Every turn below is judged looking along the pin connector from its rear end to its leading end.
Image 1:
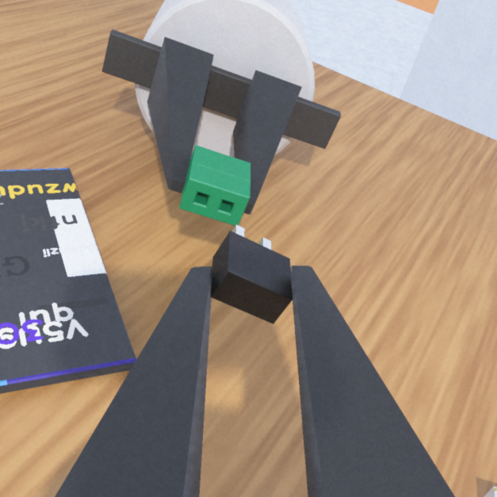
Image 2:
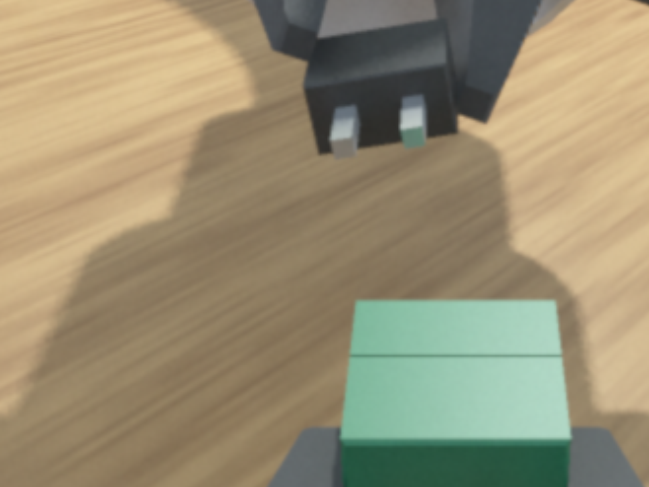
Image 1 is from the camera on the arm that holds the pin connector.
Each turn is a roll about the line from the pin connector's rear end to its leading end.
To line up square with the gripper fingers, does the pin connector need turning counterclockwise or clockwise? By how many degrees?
30° counterclockwise
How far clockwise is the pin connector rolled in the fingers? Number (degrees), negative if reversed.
30
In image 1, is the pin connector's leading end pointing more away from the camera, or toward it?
away
